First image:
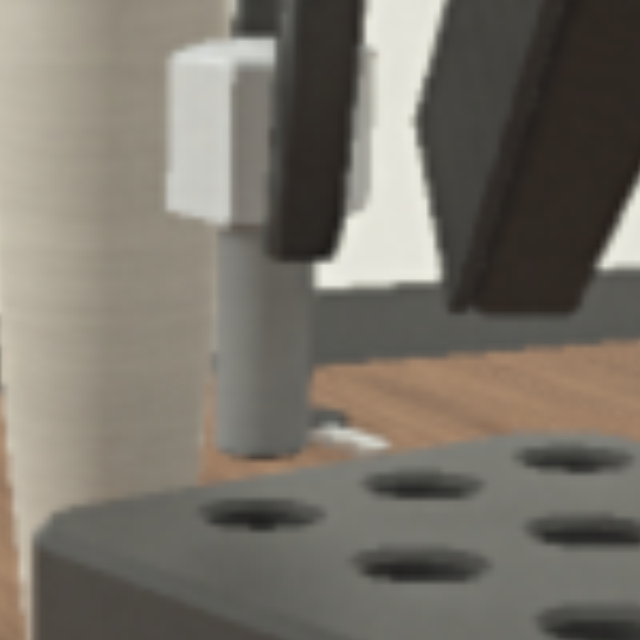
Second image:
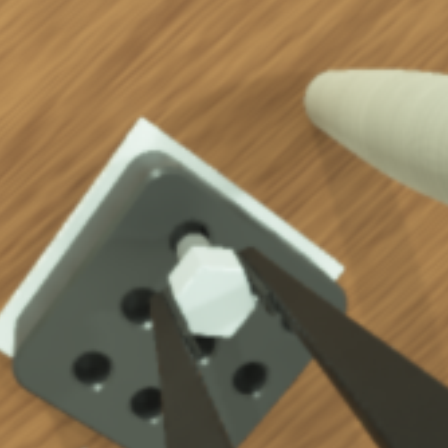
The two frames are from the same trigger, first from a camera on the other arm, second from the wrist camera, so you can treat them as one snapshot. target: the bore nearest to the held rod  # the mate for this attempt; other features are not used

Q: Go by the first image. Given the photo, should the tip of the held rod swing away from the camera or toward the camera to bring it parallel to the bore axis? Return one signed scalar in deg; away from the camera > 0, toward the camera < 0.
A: -4
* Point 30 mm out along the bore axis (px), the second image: (214, 274)
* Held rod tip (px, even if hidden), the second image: (193, 249)
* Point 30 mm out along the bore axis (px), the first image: (267, 221)
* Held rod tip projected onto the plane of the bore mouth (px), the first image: (259, 515)
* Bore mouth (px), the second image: (191, 241)
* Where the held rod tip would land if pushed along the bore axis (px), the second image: (188, 242)
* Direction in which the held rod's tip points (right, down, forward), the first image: [0.04, 0.92, 0.39]
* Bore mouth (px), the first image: (259, 513)

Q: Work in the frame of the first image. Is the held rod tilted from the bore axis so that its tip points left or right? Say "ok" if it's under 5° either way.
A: ok
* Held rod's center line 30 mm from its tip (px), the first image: (269, 152)
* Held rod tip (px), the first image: (261, 448)

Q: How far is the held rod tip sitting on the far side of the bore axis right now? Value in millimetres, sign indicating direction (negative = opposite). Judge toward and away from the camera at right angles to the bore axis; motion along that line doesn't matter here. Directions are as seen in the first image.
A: -1
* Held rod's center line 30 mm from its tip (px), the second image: (210, 287)
